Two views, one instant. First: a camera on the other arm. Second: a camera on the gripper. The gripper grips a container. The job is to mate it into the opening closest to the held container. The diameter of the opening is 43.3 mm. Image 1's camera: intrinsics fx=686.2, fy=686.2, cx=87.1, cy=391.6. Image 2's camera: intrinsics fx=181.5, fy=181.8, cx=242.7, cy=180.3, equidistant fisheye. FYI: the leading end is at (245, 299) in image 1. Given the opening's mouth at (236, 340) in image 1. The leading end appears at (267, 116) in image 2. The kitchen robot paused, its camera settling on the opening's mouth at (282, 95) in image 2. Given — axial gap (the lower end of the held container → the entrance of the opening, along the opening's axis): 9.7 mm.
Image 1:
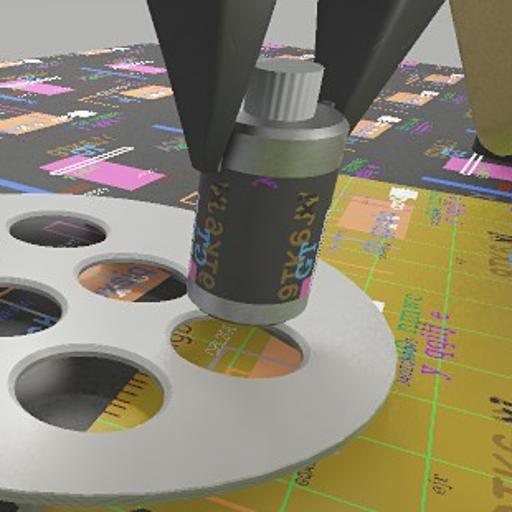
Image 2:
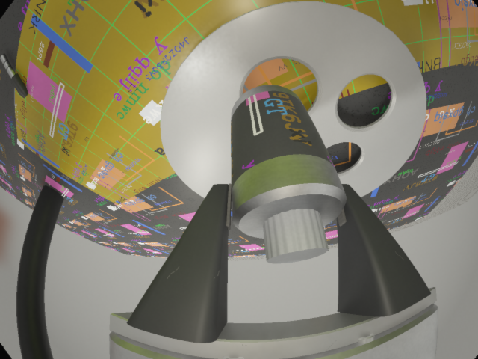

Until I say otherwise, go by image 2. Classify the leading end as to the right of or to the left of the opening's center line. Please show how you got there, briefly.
Leading end at (267, 116), opening at (282, 95)
Gap along the axis ≈ 9.7 mm
Pushed straight in, it lands at (266, 106)
Its miss has a component of 17.9 px to the left
Scale that way ≈ 1.76 px/mm
Offset = 17.9 / 1.76 = 10.2 mm
Answer: left
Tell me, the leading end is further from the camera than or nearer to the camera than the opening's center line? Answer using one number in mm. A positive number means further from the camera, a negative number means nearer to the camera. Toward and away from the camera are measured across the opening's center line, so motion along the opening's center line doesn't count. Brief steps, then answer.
Image 2: leading end at (267, 116), opening at (282, 95)
Image 1: leading end at (245, 299), opening at (236, 340)
Let g be the gap along the axis, d the offset away from image 2's camera, and s the offset to the right in image 2
s ≈ -10.2 mm
In image 2 it looks 8.6 mm out along the axis: 0.51 g + 0.85 d + 0.08 s = 8.6
In image 1 it looks 13.9 mm out along the axis: 0.89 g + 0.21 d - 0.41 s = 13.9
Solving: g = 9.7 mm, d = 5.3 mm
Answer: 5.3
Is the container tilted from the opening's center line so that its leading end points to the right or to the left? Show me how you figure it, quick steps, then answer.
Leading end at (267, 116)
50 mm back along its center line: (287, 197)
If it were straight, that would be at (277, 199)
The difference has a component of 10.0 px to the right
At about 2.75 px/mm, that's 10.0 / 2.75 = 3.6 mm
Its back end leans asin(3.6 / 50) = 4° that way, so its leading end points to the left
Answer: left
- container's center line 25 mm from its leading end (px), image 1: (257, 228)
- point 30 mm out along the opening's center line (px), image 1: (254, 253)
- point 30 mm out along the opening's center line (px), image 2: (291, 129)
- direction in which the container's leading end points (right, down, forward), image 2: [-0.05, -0.81, 0.58]
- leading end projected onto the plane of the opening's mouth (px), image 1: (239, 325)
